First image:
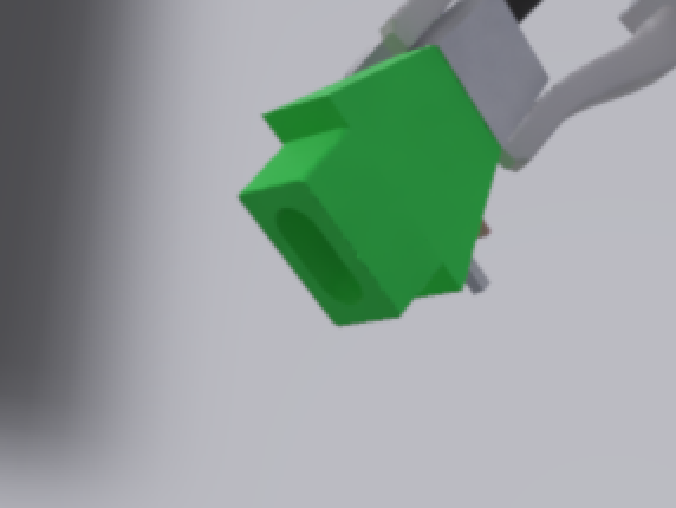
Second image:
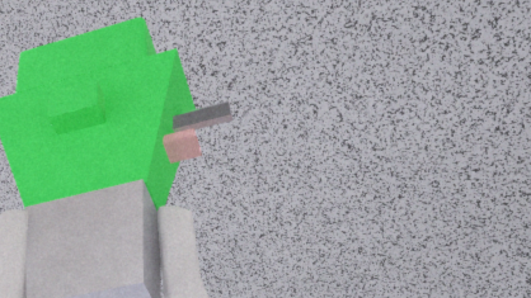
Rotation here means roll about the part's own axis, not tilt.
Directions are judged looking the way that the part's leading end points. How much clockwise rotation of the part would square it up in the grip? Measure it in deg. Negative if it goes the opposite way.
18

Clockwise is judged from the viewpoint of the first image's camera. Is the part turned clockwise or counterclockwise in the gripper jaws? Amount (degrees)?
Clockwise, 18 degrees

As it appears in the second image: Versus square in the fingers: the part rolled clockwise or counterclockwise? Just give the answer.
Counterclockwise
